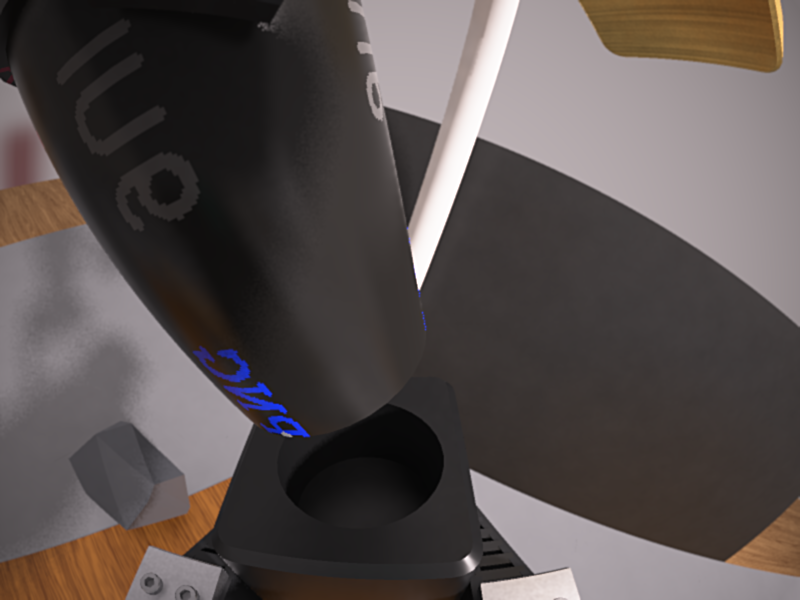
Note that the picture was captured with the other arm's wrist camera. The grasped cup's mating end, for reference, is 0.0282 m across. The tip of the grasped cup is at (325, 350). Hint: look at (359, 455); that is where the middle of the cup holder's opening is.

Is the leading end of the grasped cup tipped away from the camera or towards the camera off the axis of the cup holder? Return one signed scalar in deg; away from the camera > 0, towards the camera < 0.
6
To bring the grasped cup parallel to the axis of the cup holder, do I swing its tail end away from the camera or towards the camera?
away
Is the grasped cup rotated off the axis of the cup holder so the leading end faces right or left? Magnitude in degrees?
right, 17°
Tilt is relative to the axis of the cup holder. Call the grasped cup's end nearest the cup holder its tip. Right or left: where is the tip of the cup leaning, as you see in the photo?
right
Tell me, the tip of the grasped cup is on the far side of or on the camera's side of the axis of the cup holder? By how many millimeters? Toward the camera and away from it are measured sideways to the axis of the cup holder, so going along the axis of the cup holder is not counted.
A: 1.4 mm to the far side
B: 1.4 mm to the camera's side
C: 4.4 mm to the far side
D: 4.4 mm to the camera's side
B
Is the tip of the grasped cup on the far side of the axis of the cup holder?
no
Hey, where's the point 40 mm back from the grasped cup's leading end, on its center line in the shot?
(195, 55)
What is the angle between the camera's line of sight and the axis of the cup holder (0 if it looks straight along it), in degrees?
39°
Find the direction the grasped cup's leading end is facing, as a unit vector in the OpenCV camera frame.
[0.26, 0.80, 0.54]
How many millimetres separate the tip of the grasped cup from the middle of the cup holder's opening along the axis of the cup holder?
25.3 mm
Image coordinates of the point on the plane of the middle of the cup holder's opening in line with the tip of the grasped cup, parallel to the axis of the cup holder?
(342, 463)
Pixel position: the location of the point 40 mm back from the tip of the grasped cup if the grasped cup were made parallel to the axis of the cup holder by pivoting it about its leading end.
(306, 33)
